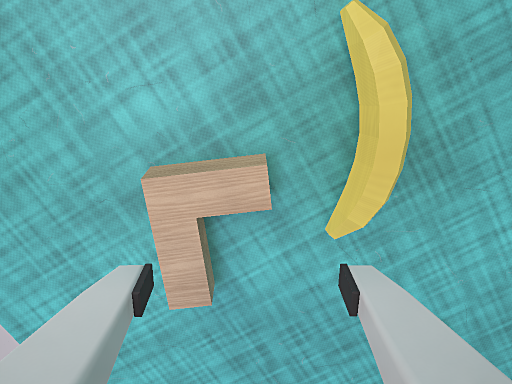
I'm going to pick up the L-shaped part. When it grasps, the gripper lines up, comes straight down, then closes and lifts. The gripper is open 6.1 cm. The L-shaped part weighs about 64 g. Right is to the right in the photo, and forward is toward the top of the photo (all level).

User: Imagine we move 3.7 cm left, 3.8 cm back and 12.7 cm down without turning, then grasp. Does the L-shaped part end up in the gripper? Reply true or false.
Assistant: true

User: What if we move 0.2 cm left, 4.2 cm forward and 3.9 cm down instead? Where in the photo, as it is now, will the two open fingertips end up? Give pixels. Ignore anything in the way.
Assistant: (161, 124) and (320, 125)

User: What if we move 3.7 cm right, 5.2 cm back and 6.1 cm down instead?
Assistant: (259, 299) and (377, 299)
